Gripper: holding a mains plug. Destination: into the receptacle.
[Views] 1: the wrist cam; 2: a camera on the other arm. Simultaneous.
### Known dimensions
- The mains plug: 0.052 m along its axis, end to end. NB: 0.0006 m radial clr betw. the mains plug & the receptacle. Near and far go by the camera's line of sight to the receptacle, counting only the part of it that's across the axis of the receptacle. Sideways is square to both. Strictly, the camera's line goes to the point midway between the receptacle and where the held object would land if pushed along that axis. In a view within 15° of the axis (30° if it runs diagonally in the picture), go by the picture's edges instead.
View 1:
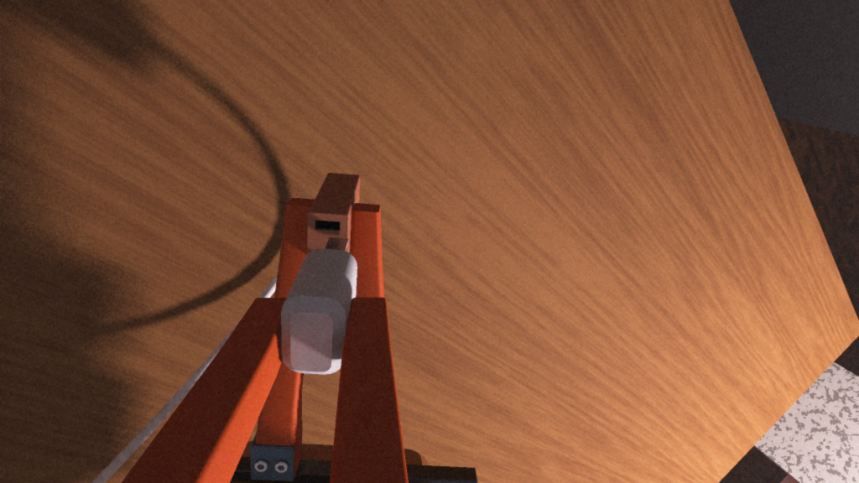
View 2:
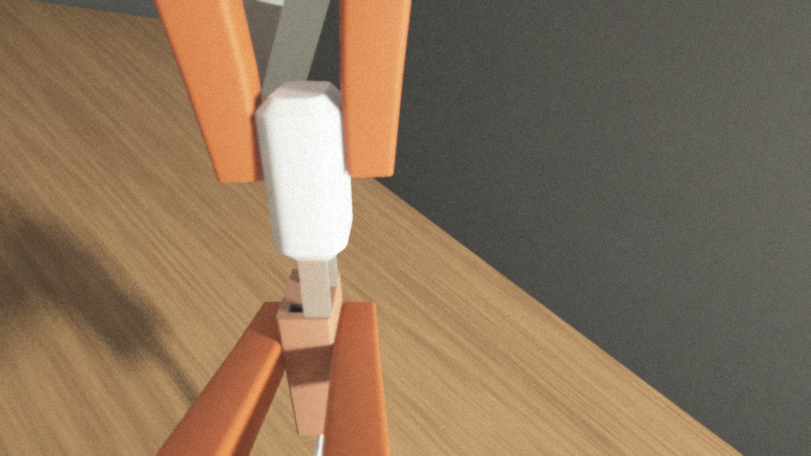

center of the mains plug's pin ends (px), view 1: (338,256)
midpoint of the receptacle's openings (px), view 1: (327,242)
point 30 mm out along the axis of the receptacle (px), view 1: (311,288)
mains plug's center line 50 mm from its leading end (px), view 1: (312,339)
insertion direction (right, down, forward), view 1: [-0.03, -0.42, 0.91]
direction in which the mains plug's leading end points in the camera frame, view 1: [-0.04, -0.38, 0.93]
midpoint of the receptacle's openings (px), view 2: (310,292)
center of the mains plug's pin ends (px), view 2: (322,300)
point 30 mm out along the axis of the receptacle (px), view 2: (296,187)
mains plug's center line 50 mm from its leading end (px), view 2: (302,97)
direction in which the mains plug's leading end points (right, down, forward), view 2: [0.00, 0.89, 0.47]
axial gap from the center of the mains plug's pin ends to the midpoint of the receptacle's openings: 0.09 cm
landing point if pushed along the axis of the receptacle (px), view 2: (322,303)
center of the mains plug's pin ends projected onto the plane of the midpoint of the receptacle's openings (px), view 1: (338,255)
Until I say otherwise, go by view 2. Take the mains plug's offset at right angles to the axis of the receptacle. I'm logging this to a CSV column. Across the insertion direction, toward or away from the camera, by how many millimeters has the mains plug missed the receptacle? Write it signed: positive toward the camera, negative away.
5.3
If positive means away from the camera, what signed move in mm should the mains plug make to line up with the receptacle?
+5.3 mm
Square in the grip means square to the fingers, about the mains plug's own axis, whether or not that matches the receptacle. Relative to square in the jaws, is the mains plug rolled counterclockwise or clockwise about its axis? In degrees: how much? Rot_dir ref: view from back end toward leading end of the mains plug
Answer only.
clockwise, 5 degrees
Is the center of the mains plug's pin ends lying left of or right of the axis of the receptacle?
right
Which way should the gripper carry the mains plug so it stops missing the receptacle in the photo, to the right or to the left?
It should carry it to the left.
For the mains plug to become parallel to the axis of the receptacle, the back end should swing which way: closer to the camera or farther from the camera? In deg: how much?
closer, 3 degrees
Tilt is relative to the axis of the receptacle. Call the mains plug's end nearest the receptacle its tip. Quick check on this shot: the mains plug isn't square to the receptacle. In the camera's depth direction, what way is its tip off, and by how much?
Toward the camera, 3°
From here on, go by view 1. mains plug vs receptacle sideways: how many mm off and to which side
4.9 mm, right
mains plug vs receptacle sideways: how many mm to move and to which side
4.9 mm, left
